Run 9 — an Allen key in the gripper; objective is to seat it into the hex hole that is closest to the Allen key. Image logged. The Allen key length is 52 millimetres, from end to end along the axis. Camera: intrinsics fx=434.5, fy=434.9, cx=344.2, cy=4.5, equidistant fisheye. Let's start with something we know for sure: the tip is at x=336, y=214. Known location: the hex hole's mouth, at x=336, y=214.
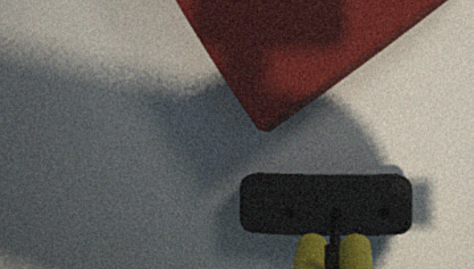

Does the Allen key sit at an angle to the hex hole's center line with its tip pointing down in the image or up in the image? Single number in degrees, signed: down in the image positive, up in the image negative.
-18
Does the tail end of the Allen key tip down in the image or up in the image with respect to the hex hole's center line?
down
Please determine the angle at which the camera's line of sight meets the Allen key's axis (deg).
28°
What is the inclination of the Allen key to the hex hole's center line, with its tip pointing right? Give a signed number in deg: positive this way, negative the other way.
0
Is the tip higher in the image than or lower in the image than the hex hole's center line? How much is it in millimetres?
0 mm
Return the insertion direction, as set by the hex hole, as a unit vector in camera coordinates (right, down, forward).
[-0.01, 0.32, 0.95]
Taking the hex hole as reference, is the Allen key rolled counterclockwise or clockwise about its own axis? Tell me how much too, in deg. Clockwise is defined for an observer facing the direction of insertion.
Can't tell exactly from this view: somewhere between 18° clockwise and 13° counterclockwise. A closer look or another angle would help.
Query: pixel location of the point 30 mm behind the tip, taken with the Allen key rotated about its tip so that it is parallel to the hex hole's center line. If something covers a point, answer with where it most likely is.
x=335, y=231
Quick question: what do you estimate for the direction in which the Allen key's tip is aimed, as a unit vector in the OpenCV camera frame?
[0.00, 0.00, 1.00]
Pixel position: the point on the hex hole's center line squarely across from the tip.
x=336, y=214
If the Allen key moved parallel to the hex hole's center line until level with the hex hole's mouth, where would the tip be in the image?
x=336, y=214
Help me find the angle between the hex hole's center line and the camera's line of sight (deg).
9°
